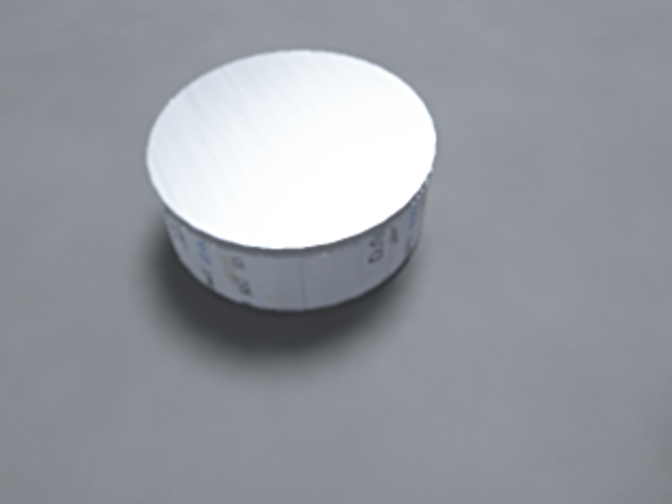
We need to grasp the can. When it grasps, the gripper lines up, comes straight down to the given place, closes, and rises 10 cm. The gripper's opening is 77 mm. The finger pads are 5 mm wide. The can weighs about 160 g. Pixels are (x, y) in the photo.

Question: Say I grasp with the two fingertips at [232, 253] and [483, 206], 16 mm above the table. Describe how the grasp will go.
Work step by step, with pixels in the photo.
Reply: Way in: a finger hits the can at [223, 217].
Answer: A finger hits the can on the way in.
